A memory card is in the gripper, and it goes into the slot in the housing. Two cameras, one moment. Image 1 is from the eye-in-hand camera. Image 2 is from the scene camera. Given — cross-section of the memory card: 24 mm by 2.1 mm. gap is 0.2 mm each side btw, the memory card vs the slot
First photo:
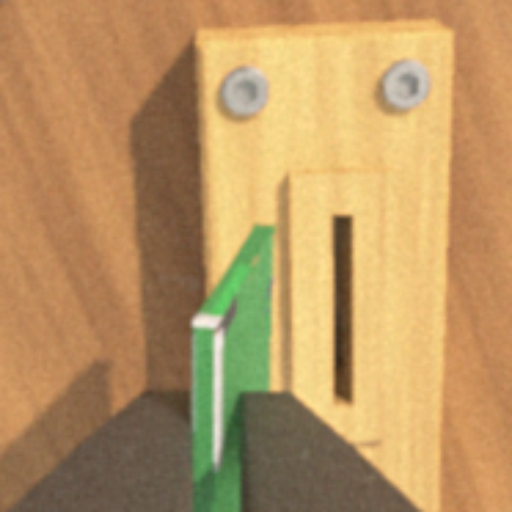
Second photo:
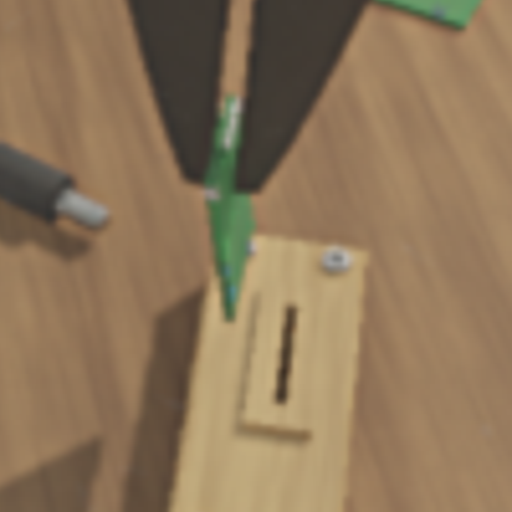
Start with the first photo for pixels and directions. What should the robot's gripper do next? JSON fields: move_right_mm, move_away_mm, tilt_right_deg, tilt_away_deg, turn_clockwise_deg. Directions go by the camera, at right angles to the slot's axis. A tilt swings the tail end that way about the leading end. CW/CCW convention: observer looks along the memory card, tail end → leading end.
{"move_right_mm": 9.4, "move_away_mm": 5.1, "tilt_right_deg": 10, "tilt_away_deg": 2, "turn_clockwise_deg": -3}
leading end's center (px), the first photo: [262, 331]
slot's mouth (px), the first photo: [342, 313]
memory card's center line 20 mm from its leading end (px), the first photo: [229, 403]
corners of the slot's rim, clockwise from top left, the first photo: [332, 214], [353, 214], [353, 405], [333, 406]
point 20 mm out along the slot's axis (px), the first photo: [360, 373]
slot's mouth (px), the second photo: [286, 354]
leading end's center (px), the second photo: [239, 274]
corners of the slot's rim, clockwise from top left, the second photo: [285, 304], [298, 306], [287, 406], [273, 404]
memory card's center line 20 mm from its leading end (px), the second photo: [228, 192]
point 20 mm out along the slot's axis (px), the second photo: [297, 277]
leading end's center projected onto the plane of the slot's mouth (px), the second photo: [233, 332]
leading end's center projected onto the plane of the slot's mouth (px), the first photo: [258, 289]

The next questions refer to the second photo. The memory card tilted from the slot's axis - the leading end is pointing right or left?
right

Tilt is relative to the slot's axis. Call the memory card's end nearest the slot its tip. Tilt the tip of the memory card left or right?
Left
